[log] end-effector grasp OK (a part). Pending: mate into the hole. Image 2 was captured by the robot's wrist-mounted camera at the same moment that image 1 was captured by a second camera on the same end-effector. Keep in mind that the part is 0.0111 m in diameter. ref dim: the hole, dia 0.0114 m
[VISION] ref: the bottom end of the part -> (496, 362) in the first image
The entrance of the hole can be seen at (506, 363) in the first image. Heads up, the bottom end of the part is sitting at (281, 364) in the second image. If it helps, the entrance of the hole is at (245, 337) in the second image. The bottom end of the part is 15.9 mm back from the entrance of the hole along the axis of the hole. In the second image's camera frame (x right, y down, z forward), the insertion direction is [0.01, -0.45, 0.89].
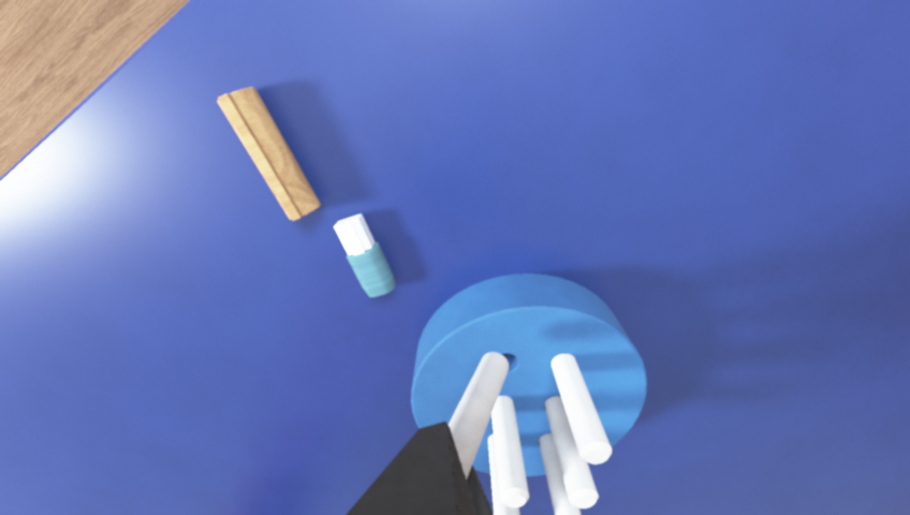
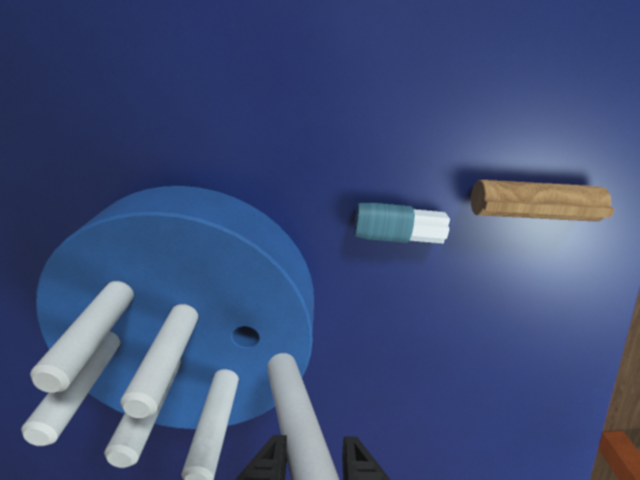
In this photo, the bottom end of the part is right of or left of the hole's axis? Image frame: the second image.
right
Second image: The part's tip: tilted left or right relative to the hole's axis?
left
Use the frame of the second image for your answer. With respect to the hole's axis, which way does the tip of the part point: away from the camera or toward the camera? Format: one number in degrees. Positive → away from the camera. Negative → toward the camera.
19
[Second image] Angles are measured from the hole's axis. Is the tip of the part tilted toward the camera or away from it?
away
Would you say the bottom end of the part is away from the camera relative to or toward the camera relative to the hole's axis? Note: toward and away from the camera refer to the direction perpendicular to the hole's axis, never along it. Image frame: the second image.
toward
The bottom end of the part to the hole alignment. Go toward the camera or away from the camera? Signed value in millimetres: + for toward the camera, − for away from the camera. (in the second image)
-3.6
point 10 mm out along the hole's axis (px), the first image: (508, 379)
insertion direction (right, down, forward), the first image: [0.01, -0.45, 0.89]
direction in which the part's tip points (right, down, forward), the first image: [0.35, -0.32, 0.88]
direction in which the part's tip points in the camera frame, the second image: [-0.24, -0.18, 0.95]
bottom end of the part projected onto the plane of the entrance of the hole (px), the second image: (284, 337)
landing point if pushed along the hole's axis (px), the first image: (492, 337)
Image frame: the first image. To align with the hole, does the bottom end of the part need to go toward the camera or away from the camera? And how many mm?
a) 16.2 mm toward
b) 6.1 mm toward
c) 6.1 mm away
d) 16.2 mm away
d
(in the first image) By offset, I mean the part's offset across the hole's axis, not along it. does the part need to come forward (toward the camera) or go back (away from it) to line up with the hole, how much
back, 16.2 mm
